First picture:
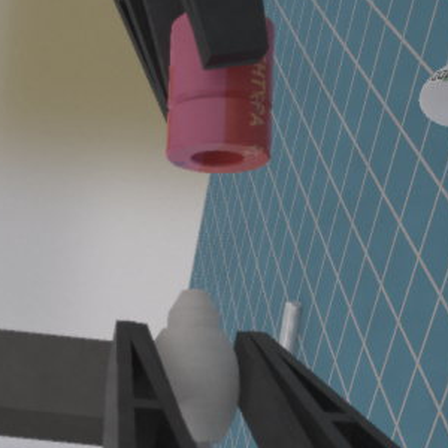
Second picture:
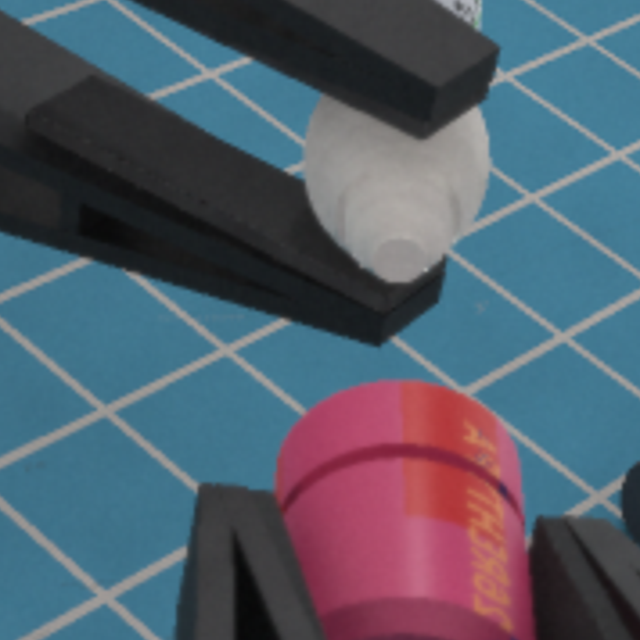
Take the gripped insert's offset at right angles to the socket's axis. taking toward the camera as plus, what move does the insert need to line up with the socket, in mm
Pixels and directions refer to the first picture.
-1 mm

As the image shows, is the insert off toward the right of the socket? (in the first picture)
No

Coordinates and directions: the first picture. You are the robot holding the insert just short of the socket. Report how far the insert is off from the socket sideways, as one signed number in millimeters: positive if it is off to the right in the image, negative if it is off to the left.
-3 mm
